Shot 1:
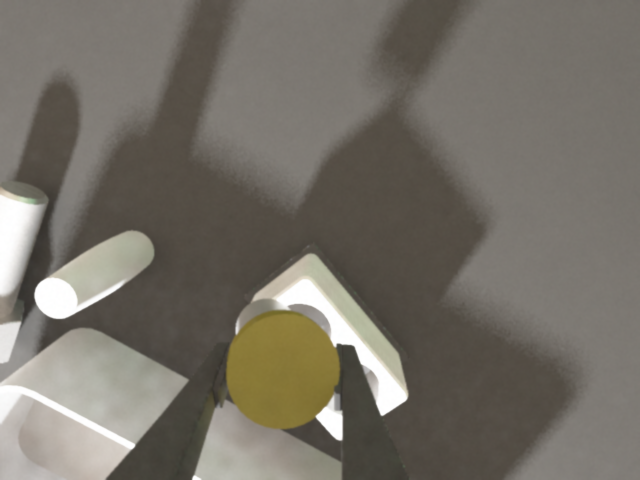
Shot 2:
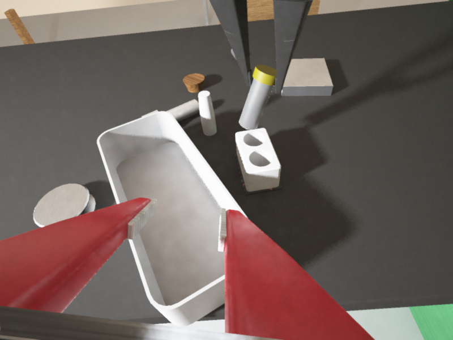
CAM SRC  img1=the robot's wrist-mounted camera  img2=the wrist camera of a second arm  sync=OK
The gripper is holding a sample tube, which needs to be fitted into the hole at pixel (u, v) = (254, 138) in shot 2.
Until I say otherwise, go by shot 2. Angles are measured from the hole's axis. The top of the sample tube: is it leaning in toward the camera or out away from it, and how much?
Out away from the camera, 8.9 degrees
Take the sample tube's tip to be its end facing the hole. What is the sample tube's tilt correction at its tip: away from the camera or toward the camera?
The tip needs 8.9° away from the camera.
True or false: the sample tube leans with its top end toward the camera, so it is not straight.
False
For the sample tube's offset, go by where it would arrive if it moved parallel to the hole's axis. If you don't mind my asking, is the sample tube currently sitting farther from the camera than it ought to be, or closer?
farther
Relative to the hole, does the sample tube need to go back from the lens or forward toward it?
Forward toward the lens, 12.5 mm.
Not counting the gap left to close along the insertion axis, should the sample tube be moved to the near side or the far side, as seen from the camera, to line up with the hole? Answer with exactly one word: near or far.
near
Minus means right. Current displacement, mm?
7.7 mm
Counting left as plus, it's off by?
7.7 mm
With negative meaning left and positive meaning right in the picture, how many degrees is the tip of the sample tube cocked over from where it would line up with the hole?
-19.0°
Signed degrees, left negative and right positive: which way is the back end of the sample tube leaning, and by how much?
+19.0°
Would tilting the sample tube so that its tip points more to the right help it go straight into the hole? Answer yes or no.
yes
